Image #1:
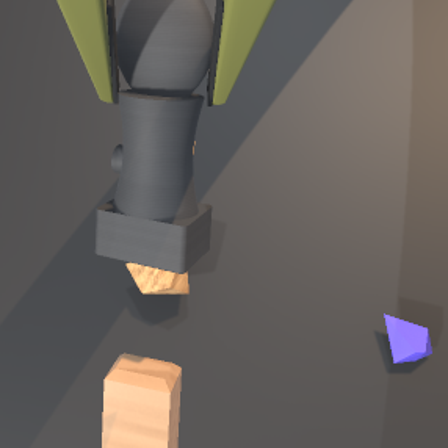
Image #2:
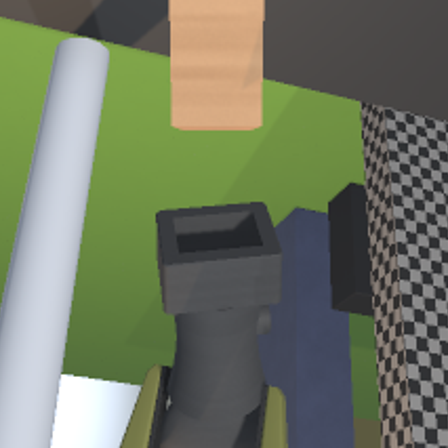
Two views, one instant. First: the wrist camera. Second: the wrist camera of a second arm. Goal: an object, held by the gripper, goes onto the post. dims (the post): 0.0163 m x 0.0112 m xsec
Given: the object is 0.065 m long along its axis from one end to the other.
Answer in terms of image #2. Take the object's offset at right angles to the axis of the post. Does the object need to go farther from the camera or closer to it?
Closer to the camera, by 4.1 mm.
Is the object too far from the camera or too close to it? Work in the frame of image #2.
Too far from the camera, by 4.1 mm.
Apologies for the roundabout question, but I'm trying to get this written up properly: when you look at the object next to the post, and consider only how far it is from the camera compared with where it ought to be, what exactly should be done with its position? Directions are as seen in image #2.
Move it closer to the camera
